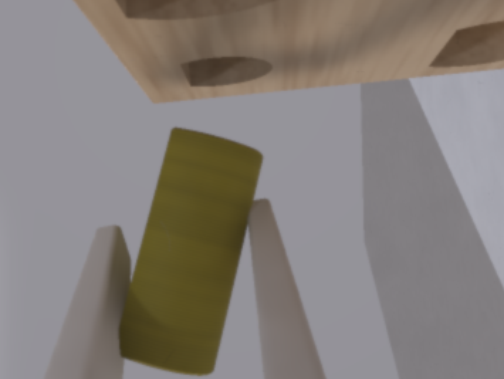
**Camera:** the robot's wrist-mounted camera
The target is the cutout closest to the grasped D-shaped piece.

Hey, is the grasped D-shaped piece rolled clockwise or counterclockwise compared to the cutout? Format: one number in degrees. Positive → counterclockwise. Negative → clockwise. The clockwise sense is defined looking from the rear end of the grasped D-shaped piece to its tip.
2

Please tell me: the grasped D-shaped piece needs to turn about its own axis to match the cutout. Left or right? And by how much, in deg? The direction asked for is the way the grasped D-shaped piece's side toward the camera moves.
Right, 2°

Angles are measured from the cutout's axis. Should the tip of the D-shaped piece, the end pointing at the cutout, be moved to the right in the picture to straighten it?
No

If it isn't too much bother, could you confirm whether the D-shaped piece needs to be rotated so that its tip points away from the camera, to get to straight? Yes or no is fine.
Yes

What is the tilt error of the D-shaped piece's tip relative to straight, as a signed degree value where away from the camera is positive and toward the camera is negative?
-2°
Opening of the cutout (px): [217, 72]
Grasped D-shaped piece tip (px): [209, 141]
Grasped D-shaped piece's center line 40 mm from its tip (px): [156, 355]
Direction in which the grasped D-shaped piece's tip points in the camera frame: [0.25, -0.94, 0.23]
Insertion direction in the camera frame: [-0.08, -0.96, 0.28]
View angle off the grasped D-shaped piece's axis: 83°
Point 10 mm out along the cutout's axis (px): [221, 122]
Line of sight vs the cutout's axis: 75°
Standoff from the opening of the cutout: 1.35 cm
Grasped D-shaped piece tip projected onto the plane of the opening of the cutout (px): [204, 74]
